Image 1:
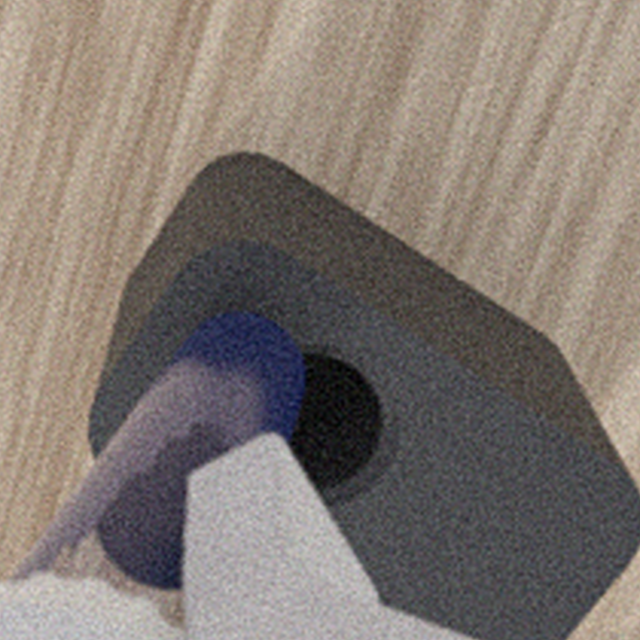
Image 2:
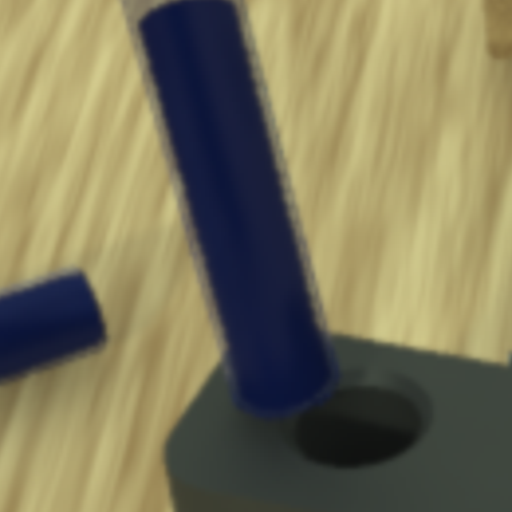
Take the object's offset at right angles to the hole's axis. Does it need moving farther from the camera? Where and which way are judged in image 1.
Yes.
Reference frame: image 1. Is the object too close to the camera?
Yes.
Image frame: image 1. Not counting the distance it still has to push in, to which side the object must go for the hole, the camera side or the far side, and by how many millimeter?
To the far side, 8.0 mm.
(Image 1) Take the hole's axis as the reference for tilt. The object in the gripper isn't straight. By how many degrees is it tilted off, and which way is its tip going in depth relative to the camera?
7.8°, tip away from the camera
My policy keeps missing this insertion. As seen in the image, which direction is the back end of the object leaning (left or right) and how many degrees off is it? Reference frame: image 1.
Left, 4.7 degrees
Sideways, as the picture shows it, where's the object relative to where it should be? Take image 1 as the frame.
Too far left
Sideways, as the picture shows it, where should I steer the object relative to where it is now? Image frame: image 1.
Further right
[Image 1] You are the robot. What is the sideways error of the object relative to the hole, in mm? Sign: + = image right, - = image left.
-8.5 mm
